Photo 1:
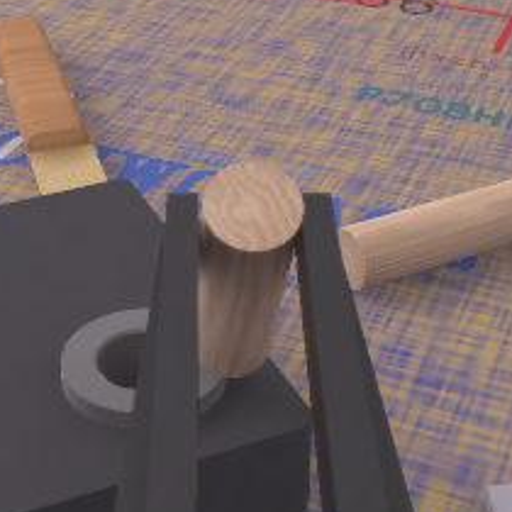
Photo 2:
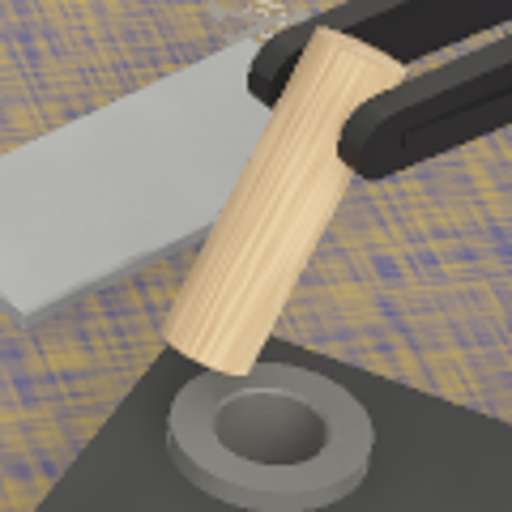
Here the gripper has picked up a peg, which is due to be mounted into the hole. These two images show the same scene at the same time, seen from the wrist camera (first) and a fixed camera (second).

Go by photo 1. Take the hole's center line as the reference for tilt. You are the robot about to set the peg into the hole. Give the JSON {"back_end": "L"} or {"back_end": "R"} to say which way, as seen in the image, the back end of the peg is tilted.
{"back_end": "R"}

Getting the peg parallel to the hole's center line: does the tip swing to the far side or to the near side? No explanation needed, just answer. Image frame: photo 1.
Near side

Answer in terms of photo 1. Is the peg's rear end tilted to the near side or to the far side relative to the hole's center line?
Near side

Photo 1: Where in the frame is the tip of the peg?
[230, 339]

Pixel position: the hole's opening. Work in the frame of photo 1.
[144, 357]

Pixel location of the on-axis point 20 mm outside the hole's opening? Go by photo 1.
[141, 263]

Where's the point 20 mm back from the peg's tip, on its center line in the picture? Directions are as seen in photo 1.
[238, 292]

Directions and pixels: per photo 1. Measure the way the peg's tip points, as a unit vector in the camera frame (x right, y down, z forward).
[-0.05, 0.48, 0.88]

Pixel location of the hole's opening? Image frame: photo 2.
[271, 426]

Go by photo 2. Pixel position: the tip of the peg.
[203, 351]

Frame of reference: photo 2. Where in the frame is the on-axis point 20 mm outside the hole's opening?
[289, 319]

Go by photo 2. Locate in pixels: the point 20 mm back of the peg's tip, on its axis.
[266, 232]

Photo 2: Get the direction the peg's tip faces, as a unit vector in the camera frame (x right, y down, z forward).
[-0.40, 0.85, 0.34]

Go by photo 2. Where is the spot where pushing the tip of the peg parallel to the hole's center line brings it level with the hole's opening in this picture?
[200, 371]

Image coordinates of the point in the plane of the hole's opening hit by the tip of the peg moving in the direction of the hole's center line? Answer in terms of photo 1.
[229, 356]

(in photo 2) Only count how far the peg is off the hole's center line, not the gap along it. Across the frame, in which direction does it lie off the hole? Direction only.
left

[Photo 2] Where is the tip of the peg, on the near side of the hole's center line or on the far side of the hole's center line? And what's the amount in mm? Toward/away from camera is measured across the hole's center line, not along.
10 mm to the far side

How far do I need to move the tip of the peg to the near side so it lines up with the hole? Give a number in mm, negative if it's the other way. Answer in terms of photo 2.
10
